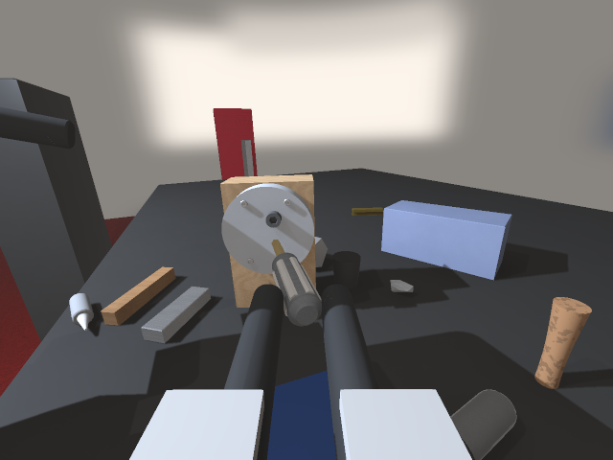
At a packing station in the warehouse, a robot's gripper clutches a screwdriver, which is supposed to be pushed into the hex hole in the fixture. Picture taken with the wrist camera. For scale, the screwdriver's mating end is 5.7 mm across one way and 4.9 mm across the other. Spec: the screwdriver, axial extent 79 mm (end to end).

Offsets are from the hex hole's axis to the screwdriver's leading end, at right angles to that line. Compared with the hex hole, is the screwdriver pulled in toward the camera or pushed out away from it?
Pushed out

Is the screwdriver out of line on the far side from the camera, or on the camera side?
On the far side from the camera, 3 mm.

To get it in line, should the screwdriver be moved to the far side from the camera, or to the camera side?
To the camera side, 3 mm.

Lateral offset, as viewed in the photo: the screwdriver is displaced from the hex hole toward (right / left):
Right

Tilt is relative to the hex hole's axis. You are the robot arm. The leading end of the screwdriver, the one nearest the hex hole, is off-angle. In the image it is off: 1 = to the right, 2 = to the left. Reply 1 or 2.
2

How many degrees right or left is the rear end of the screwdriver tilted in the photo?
14° right.

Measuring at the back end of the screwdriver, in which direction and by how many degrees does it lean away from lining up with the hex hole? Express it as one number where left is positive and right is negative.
-14°
